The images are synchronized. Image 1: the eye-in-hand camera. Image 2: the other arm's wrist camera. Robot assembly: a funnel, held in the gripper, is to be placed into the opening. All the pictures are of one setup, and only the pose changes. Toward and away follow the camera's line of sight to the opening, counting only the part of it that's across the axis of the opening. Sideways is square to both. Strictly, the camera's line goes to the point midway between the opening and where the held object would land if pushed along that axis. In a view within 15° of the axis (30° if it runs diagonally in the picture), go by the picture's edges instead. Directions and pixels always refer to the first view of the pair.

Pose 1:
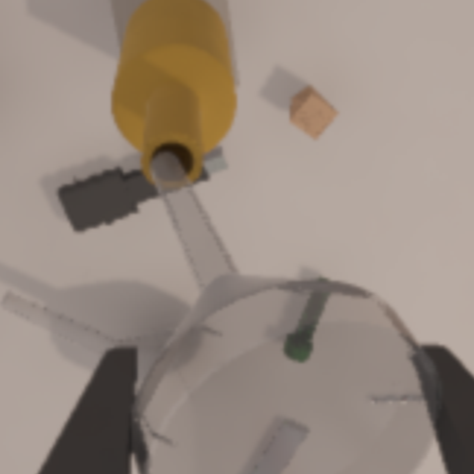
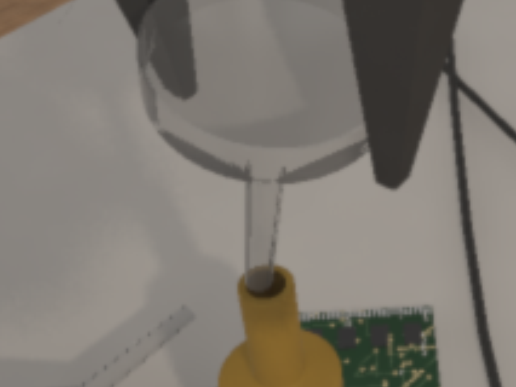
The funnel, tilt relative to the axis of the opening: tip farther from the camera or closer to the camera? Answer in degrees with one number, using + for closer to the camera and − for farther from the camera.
5.1

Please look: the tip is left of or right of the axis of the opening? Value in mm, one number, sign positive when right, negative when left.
-1.8

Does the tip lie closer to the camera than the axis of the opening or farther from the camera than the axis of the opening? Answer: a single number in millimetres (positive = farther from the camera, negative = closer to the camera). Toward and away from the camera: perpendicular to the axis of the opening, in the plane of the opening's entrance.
0.6

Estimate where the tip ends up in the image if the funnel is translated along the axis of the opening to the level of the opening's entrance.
(164, 163)

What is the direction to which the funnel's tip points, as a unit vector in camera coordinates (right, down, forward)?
[-0.29, -0.43, 0.85]

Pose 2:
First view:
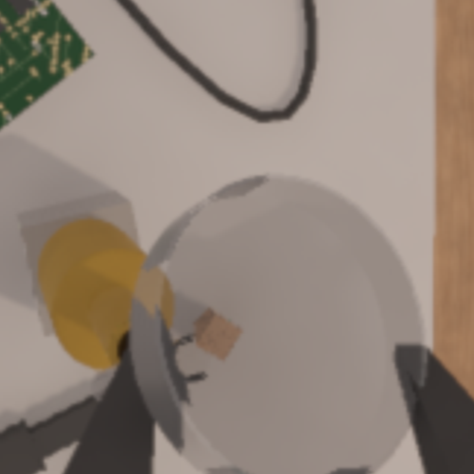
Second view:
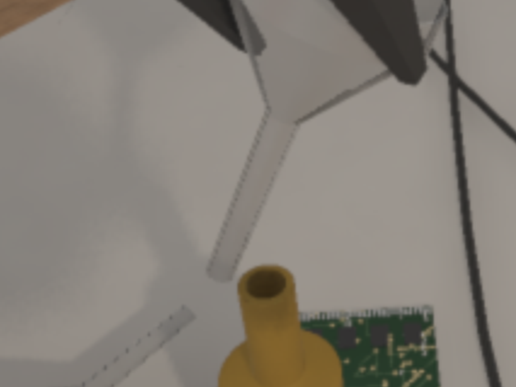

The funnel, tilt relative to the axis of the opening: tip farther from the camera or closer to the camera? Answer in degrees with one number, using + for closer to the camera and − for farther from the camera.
-15.1

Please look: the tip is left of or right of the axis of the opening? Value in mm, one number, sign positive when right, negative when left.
-11.1

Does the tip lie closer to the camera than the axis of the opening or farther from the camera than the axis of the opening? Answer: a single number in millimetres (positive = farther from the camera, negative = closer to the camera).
2.2

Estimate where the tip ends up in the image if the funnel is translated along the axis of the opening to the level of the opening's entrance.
(101, 379)

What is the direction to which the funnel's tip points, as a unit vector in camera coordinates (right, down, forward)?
[-0.45, 0.36, 0.82]
